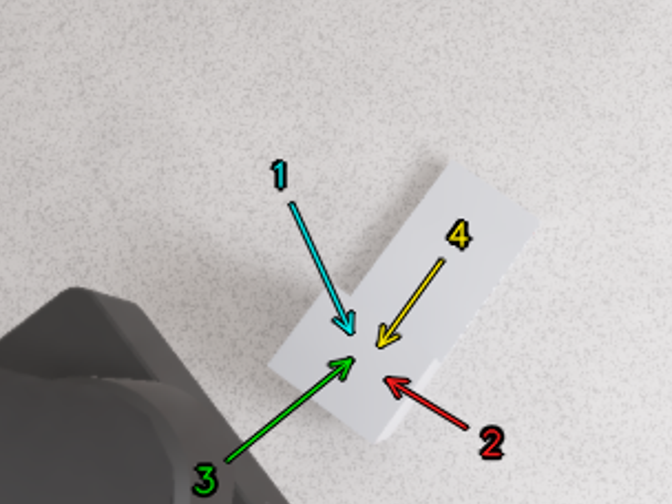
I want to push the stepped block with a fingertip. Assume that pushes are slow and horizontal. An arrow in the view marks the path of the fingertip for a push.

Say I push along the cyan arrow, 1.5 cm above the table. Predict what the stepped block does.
It slides, and turns counterclockwise by about 20° (seen from above).
